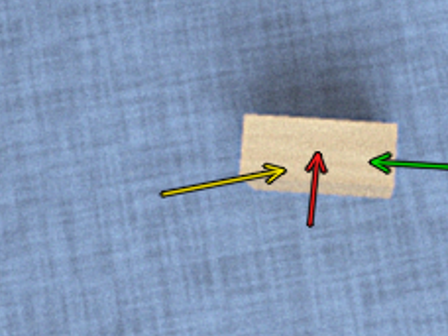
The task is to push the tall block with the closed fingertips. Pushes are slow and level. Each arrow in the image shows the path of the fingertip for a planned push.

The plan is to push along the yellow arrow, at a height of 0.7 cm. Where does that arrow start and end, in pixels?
From (162, 194) to (282, 170)

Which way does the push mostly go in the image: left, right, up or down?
right

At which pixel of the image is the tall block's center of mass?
(321, 158)

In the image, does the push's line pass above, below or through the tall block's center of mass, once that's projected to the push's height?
Through it

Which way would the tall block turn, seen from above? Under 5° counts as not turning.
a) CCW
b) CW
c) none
c
